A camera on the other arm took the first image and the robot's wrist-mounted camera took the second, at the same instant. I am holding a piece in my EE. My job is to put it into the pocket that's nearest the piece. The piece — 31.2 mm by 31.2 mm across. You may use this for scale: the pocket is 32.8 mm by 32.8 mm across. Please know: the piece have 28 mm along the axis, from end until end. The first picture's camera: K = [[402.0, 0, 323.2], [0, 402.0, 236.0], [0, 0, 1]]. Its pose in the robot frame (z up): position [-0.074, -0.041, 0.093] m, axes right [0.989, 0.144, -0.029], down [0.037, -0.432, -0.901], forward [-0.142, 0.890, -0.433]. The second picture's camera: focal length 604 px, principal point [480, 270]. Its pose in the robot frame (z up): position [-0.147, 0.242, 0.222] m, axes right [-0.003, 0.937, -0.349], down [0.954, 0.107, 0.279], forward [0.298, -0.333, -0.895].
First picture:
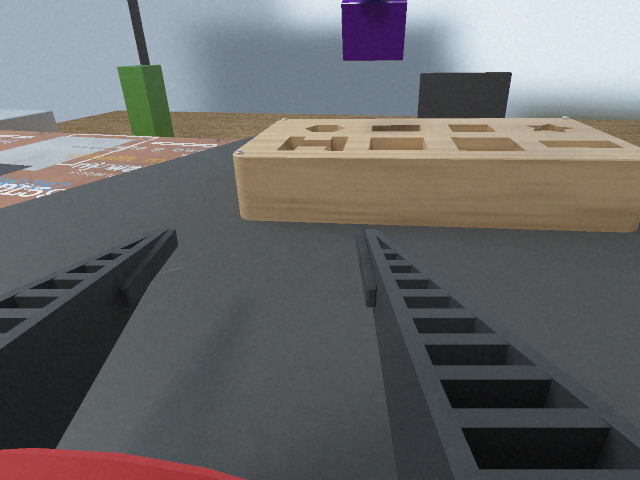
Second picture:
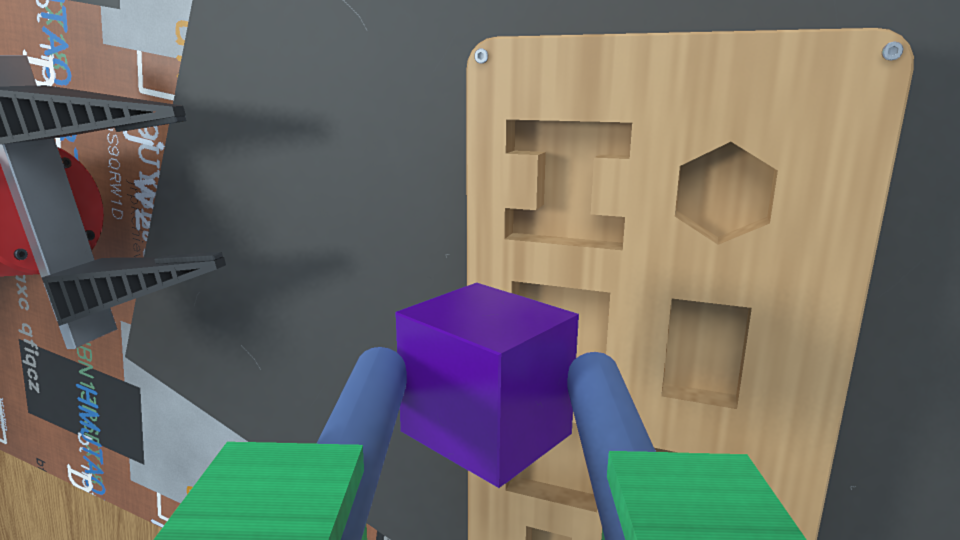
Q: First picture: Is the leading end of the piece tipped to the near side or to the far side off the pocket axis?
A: far side

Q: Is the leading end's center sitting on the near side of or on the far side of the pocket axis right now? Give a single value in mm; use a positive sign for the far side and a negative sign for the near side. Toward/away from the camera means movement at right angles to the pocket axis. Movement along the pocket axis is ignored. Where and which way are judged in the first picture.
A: 3.0

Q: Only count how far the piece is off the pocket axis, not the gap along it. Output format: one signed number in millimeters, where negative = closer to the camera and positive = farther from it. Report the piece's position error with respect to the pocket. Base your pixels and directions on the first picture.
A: 3.0

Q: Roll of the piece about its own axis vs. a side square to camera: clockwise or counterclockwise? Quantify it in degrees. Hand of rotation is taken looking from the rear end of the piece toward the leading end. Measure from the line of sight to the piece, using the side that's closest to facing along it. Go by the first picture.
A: 2.4 deg clockwise

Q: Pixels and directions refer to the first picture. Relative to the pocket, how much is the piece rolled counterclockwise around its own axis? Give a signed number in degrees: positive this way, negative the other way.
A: -0.6

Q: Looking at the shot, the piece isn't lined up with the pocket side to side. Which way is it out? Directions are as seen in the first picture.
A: Left

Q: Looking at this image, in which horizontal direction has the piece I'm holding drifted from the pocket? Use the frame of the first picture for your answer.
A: To the left.

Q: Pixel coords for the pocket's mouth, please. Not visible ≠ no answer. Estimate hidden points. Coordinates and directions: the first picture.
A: [397, 143]

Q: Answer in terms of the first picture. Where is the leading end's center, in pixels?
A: [374, 48]

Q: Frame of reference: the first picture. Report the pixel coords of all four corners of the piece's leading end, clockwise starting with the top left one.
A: [348, 37], [403, 36], [402, 60], [342, 61]

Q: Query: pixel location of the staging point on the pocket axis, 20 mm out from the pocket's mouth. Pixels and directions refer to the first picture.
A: [399, 108]

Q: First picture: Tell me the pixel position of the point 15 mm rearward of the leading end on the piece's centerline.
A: [374, 19]

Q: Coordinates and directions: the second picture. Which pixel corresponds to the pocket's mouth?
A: [557, 333]

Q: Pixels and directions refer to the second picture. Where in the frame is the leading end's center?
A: [523, 355]

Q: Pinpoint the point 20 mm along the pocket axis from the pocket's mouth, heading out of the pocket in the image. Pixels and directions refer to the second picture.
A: [542, 357]

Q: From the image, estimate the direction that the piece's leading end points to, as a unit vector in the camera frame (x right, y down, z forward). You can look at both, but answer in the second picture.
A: [0.67, -0.23, 0.70]

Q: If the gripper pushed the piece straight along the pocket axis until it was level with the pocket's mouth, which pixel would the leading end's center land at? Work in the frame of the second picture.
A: [568, 291]

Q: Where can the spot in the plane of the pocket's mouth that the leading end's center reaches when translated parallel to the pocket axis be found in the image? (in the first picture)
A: [372, 142]
